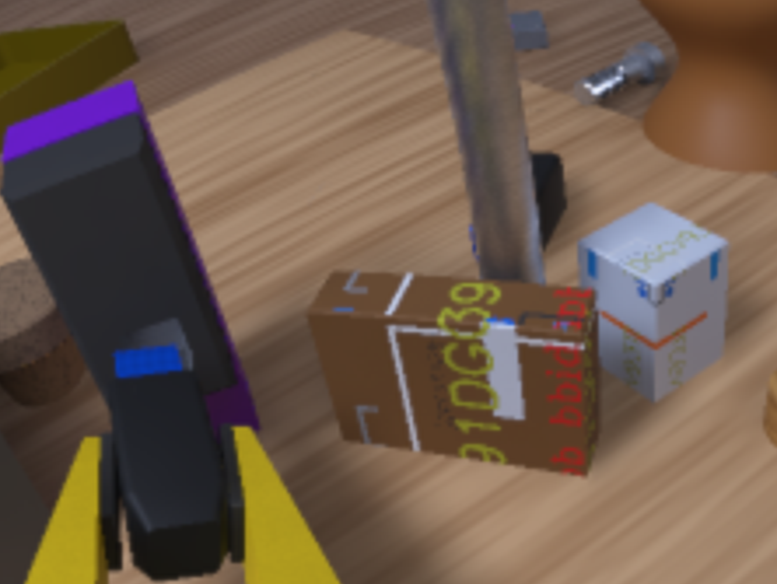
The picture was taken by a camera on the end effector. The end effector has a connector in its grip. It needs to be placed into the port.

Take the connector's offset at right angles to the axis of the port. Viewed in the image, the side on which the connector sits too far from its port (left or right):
Left
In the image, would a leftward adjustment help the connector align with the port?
No
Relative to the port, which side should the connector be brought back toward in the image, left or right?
Right
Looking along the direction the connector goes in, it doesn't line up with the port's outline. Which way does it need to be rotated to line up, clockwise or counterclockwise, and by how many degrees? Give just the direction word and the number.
counterclockwise 16
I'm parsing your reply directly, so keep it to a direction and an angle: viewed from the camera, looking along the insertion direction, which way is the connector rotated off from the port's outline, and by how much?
clockwise 16°
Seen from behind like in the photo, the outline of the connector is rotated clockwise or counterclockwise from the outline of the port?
clockwise
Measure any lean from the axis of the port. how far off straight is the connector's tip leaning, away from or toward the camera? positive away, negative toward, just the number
-3°
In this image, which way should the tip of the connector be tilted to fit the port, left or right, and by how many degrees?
Right, 2 degrees
